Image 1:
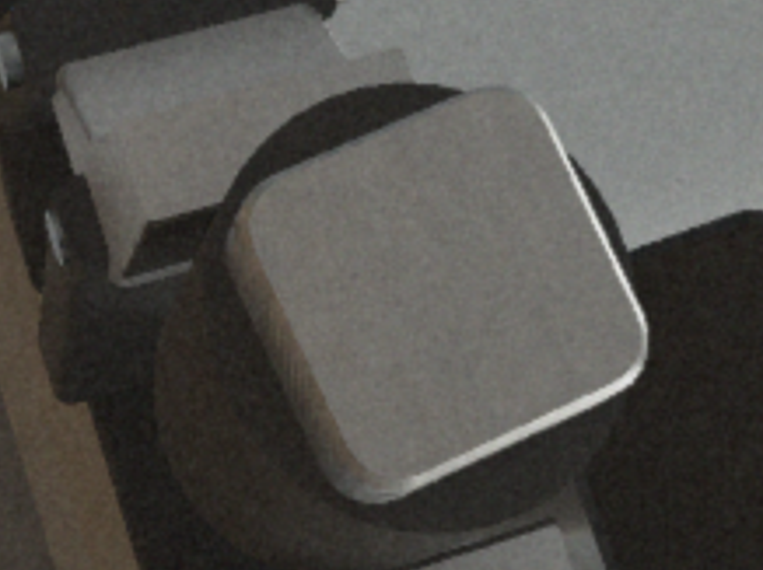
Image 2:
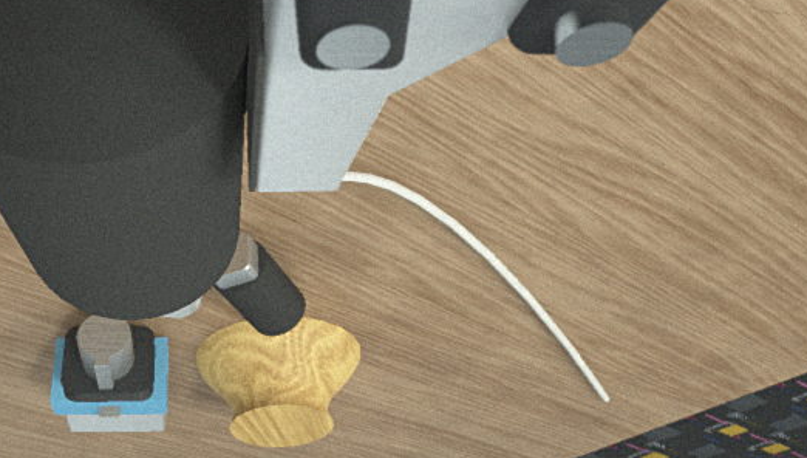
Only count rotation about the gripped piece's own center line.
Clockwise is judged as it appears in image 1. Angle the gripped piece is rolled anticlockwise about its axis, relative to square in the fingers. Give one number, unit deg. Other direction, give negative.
+8
